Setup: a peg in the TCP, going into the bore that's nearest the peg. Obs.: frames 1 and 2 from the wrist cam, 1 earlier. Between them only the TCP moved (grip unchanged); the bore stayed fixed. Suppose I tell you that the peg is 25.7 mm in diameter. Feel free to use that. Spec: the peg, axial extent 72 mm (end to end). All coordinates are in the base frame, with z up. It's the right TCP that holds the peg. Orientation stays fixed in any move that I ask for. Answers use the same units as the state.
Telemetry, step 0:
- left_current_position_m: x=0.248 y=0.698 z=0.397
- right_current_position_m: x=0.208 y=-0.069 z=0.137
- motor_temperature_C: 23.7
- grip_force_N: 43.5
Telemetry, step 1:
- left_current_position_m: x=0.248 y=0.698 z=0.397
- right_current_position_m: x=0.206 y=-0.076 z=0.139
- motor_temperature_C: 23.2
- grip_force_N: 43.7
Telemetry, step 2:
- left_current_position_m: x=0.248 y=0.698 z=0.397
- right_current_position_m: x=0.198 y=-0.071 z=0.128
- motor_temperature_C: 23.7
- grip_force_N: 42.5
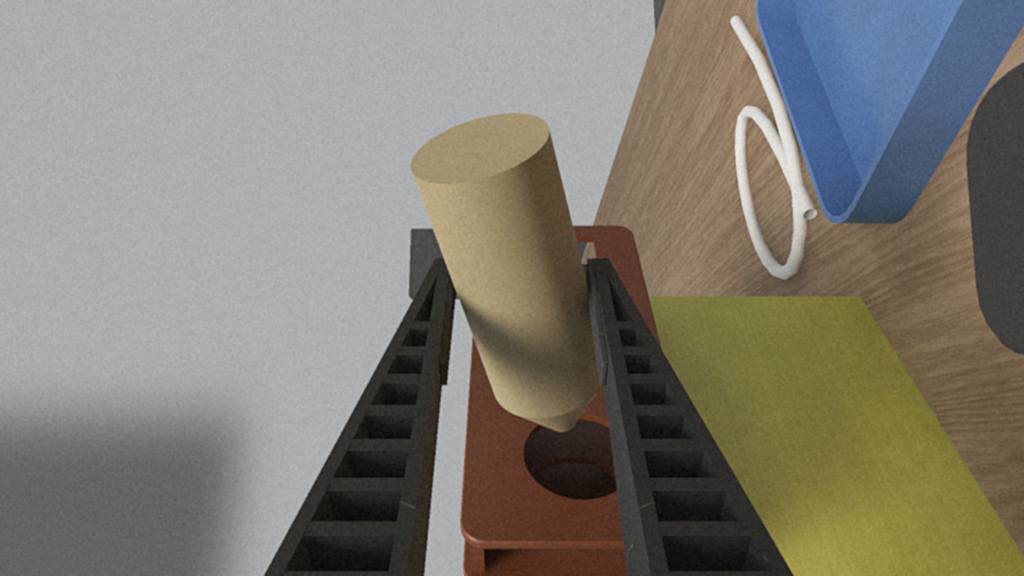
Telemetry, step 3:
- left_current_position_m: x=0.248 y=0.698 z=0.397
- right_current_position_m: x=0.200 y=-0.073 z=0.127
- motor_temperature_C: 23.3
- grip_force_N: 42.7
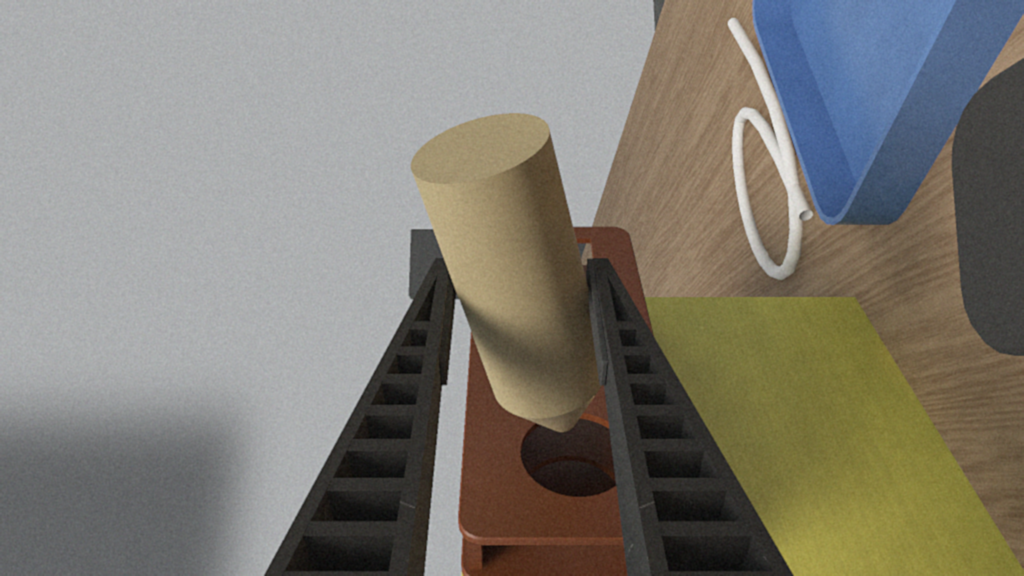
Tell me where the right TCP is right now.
x=0.200 y=-0.073 z=0.127
